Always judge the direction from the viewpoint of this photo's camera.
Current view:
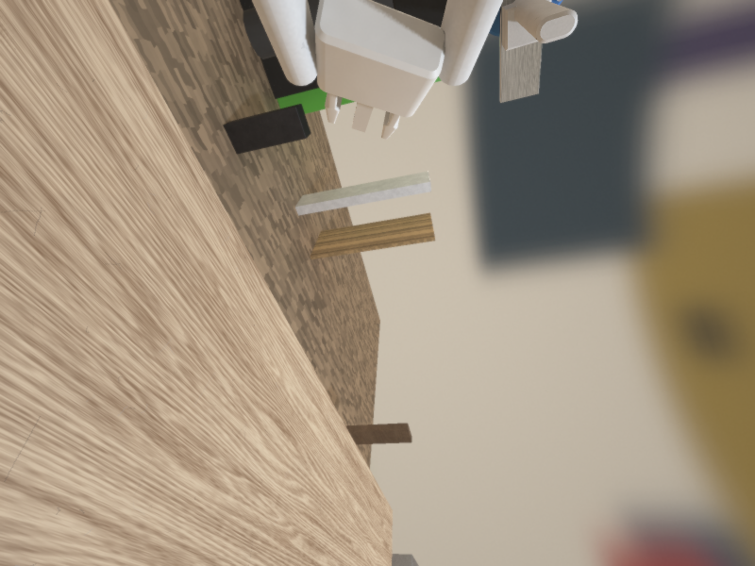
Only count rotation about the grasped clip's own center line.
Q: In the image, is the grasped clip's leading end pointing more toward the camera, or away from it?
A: Away

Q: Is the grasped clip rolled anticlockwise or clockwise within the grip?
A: Clockwise

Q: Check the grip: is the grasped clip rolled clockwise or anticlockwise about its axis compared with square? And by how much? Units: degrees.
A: 12° clockwise
